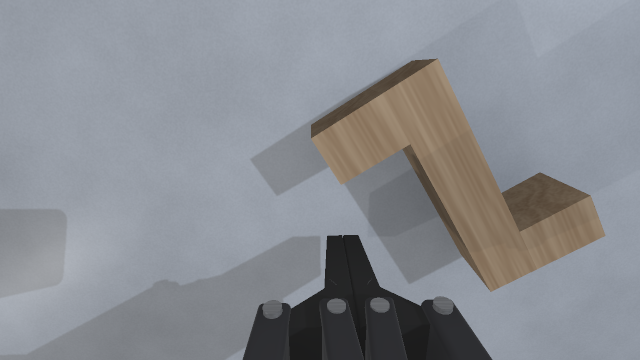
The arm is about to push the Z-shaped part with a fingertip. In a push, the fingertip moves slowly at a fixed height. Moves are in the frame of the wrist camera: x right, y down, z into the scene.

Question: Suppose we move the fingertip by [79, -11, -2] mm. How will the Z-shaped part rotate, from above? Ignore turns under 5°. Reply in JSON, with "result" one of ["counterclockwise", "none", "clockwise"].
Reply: {"result": "counterclockwise"}

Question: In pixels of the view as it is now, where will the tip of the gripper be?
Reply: [562, 228]

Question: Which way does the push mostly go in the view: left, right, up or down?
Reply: right

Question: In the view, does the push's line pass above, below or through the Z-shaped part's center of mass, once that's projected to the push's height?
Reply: Below it

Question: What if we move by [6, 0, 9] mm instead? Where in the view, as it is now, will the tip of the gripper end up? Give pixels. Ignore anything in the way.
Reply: [356, 252]

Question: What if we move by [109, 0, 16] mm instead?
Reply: [604, 248]
